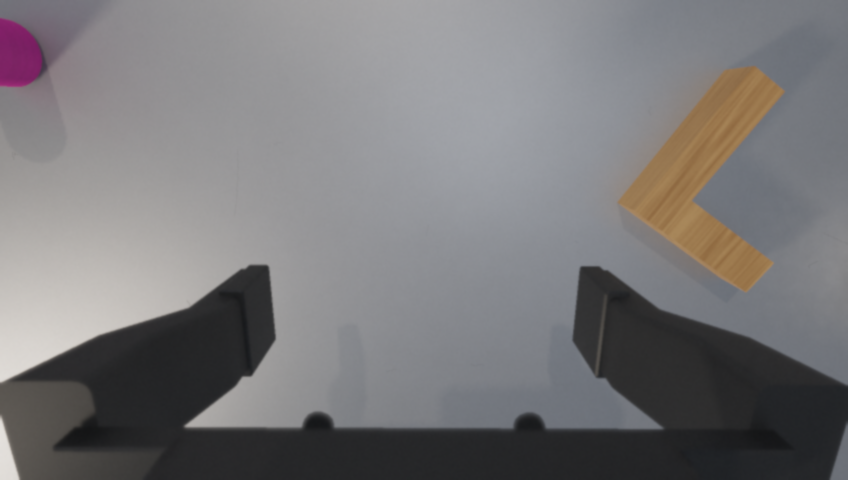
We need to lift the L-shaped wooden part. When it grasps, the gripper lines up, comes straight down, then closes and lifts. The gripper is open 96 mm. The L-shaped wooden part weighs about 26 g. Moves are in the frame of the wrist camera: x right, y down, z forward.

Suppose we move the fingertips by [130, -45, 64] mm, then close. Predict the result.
It's held firmly, and lifts cleanly.
